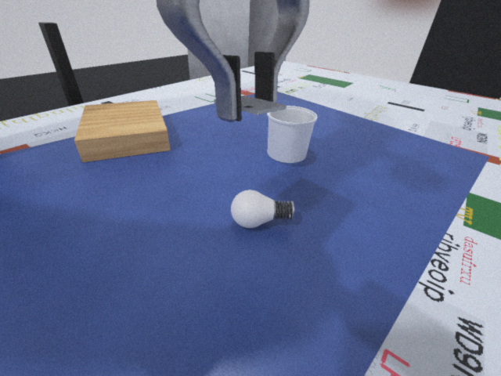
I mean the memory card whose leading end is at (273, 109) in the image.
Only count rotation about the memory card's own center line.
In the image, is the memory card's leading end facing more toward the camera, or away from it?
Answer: toward
